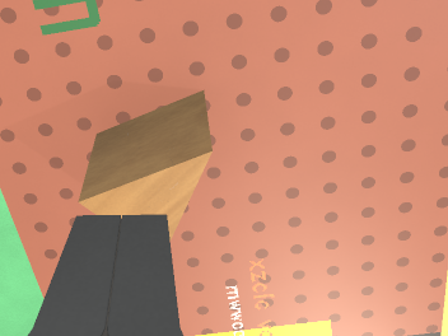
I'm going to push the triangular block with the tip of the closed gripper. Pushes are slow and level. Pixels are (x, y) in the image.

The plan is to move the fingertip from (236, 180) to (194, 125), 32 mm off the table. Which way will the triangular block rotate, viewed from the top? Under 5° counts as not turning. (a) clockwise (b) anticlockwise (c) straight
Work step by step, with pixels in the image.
In the image, it goes mostly up.
The center of mass is at (152, 168). Projected to the push's height, it's at (151, 184).
The push's line passes right of the center of mass.
Pushing up, right of the center of mass, turns it counterclockwise.
Answer: b
